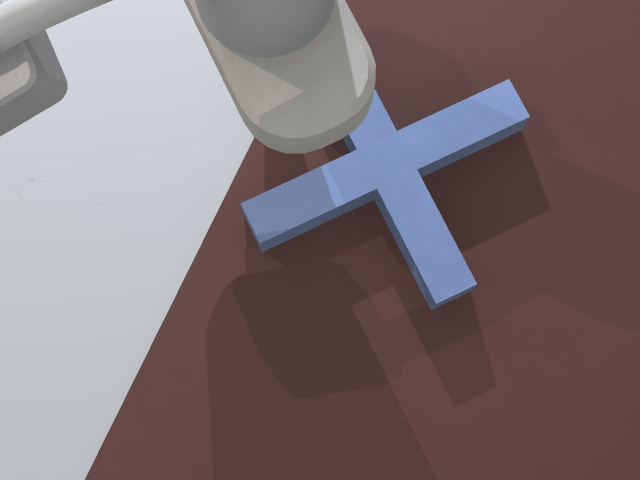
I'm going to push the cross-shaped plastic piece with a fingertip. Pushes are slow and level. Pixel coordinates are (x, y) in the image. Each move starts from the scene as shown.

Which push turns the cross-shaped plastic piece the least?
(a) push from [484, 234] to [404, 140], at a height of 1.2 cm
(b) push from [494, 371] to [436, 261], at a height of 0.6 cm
(b)

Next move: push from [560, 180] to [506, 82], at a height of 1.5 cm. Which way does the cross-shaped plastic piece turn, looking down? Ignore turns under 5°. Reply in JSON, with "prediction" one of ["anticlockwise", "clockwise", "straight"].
{"prediction": "anticlockwise"}

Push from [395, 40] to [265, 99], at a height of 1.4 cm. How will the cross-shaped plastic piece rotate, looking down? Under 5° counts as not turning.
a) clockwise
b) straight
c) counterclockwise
c
